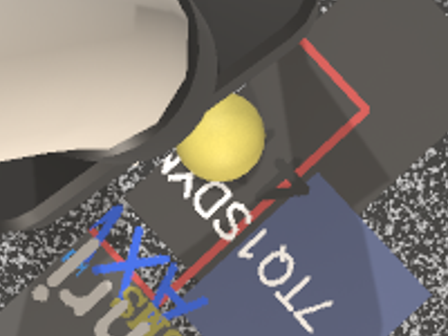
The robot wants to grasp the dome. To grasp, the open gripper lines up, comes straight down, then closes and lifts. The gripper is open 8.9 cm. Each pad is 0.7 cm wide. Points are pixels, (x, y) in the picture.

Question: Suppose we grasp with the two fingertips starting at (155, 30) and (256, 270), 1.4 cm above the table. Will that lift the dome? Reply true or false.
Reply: false
